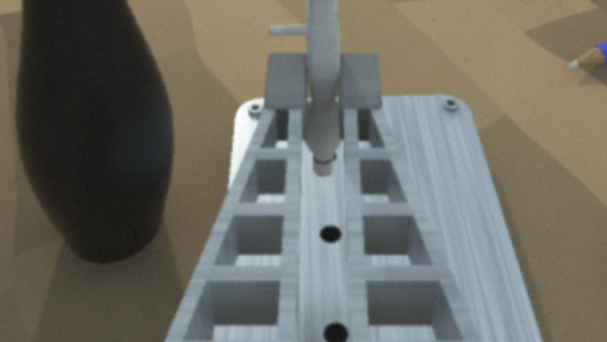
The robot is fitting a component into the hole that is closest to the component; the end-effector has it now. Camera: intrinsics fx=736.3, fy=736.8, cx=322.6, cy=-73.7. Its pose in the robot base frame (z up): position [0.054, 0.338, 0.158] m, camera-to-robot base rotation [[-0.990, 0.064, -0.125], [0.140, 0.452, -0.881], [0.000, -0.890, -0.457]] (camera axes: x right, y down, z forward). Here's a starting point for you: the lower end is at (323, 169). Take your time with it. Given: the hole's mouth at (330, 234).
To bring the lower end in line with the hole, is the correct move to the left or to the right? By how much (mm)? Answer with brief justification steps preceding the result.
Lower end at (323, 169), hole at (330, 234)
Gap along the axis ≈ 24.0 mm
Pushed straight in, it lands at (323, 244)
Its miss has a component of 7.5 px to the left
Scale that way ≈ 4.18 px/mm
Offset = 7.5 / 4.18 = 1.8 mm
Final answer: right, 1.8 mm
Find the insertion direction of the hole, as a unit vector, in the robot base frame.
[0.00, 0.00, -1.00]
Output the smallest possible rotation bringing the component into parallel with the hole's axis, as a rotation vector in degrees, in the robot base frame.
[0, 0, 0]
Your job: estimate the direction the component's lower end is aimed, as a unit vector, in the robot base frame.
[0.00, 0.00, -1.00]
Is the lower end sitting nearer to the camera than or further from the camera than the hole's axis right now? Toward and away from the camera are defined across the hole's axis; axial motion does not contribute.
nearer
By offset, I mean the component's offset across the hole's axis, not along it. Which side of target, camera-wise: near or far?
Near.
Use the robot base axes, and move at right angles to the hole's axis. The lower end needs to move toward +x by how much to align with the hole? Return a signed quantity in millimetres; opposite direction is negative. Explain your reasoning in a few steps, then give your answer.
Move to the right ≈ 1.8 mm, along [-0.99, 0.15, 0.00]
Move further from the camera ≈ 3.0 mm, along [-0.15, -0.99, 0.00]
x: 1.8 × -0.99 + 3.0 × -0.15 = -2.2 mm
Final answer: -2.2
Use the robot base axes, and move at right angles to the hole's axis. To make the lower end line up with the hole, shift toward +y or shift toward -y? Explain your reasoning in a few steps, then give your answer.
Move to the right ≈ 1.8 mm, along [-0.99, 0.15, 0.00]
Move further from the camera ≈ 3.0 mm, along [-0.15, -0.99, 0.00]
y: 1.8 × 0.15 + 3.0 × -0.99 = -2.7 mm
Final answer: -y
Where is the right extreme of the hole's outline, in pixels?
(341, 234)
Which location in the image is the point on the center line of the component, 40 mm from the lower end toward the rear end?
(322, 20)
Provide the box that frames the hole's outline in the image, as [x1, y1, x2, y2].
[319, 225, 341, 243]
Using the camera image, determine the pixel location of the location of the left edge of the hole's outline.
(319, 233)
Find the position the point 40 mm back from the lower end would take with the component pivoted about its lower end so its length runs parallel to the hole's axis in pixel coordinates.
(323, 19)
